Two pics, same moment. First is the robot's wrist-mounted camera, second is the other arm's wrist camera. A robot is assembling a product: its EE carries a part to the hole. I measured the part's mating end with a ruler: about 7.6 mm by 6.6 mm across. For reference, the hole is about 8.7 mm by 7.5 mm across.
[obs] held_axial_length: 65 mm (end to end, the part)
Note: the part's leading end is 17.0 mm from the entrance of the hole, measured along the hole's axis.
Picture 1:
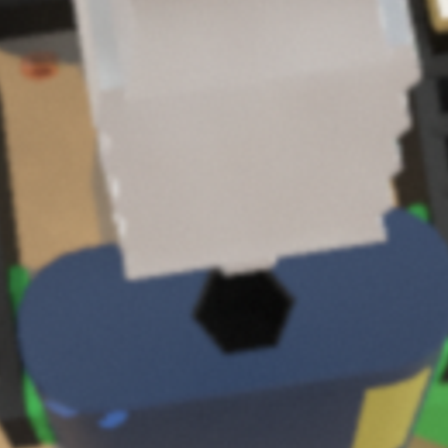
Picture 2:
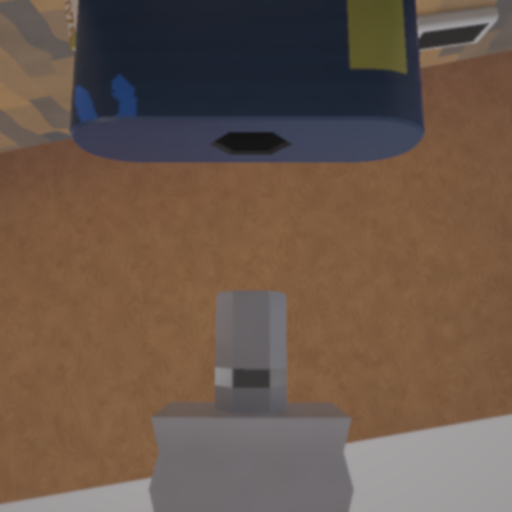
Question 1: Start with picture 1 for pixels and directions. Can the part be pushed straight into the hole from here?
Yes. It's lined up and straight, so push it straight in.
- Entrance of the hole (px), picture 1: (243, 307)
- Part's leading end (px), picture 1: (242, 233)
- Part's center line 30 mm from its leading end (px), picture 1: (239, 51)
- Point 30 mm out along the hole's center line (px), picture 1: (242, 167)
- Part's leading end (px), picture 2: (251, 292)
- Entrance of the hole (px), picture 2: (250, 144)
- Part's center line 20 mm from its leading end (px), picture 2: (250, 490)
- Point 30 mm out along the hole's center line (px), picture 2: (251, 417)
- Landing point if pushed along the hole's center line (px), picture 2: (250, 143)
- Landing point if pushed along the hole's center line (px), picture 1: (243, 306)
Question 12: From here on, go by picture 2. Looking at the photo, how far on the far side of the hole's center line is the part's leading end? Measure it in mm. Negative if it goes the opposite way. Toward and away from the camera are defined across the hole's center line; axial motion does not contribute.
0
